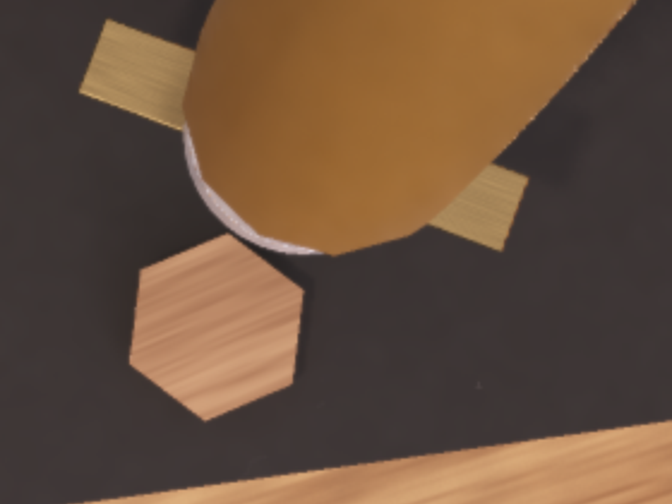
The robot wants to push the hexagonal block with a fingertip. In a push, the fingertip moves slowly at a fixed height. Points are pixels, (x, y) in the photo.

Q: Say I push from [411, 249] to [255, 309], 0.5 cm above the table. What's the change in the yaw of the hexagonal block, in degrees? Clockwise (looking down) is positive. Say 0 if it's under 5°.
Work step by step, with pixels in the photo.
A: In the photo, it goes mostly left.
The center of mass is at [215, 327].
The push's line passes through the center of mass.
Pushing left, through the center of mass, slides it with almost no turn.
Answer: 0
